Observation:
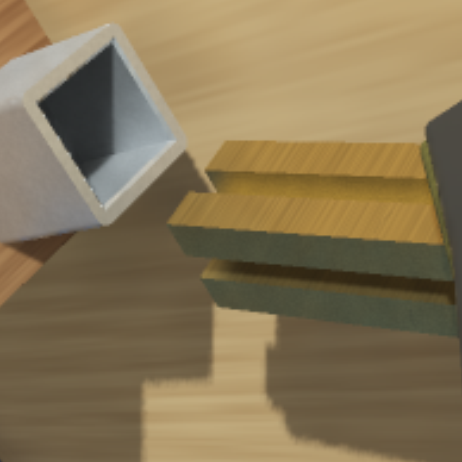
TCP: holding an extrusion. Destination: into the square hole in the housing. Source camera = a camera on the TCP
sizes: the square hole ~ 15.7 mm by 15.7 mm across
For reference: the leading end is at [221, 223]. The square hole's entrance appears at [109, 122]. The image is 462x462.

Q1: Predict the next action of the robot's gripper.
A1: Tilt the extrusion's tail end 11° up in the image and 4° closer to the camera, pivoting on its leading end. Twist it 9° clockwise, as seen from its tail end. Shift the extrusion 15.9 mm up in the image and 4.5 mm closer to the camera. Then push it straight in.
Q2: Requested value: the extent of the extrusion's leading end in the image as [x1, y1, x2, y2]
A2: [165, 140, 272, 307]
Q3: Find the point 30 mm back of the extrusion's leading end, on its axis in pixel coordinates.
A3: [429, 238]
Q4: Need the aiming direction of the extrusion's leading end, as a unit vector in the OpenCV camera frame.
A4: [-0.79, -0.03, 0.62]
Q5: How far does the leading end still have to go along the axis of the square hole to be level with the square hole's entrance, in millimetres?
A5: 11.6 mm
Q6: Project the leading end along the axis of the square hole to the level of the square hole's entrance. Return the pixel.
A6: [161, 234]
